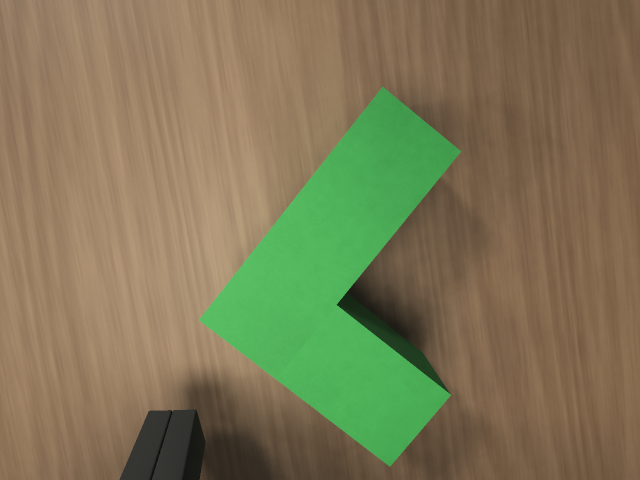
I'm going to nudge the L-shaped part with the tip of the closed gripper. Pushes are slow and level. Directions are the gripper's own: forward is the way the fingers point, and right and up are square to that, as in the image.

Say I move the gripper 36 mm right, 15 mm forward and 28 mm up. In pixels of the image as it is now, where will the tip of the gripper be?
(295, 318)

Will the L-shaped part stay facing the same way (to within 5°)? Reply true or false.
true

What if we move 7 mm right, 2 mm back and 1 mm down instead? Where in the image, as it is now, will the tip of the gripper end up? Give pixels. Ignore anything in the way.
(200, 434)
